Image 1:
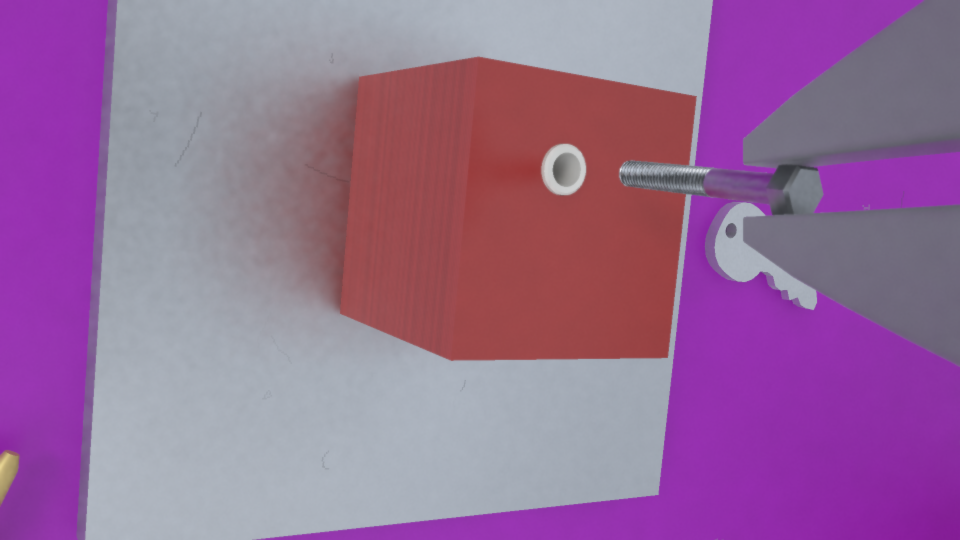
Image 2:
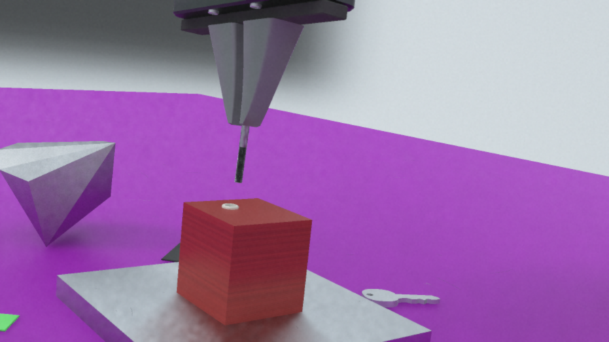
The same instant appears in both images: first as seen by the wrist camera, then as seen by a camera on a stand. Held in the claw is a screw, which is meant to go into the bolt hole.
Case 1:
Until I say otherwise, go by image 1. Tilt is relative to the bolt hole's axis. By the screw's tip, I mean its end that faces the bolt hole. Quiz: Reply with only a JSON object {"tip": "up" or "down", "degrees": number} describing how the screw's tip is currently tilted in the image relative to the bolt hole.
{"tip": "up", "degrees": 3}
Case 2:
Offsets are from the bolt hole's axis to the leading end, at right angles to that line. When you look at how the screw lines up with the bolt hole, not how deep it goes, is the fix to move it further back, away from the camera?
No
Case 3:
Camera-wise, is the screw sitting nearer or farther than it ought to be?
farther
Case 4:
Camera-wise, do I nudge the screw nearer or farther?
nearer
